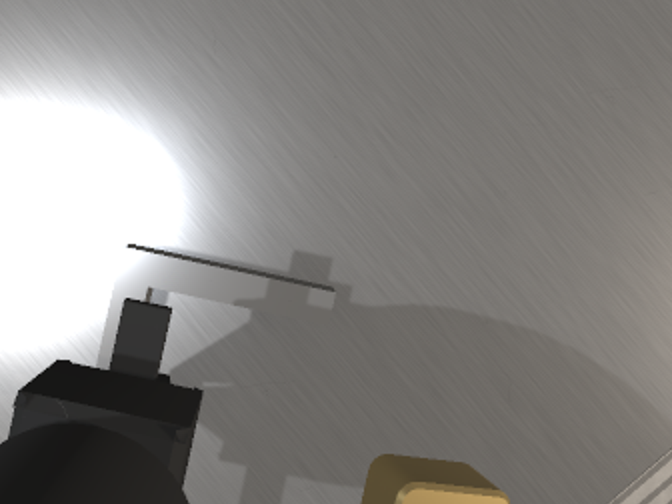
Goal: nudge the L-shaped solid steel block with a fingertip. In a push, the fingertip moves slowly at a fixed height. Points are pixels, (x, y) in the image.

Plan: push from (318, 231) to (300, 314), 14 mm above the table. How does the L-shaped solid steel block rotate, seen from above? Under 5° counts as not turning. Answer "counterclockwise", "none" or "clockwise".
clockwise
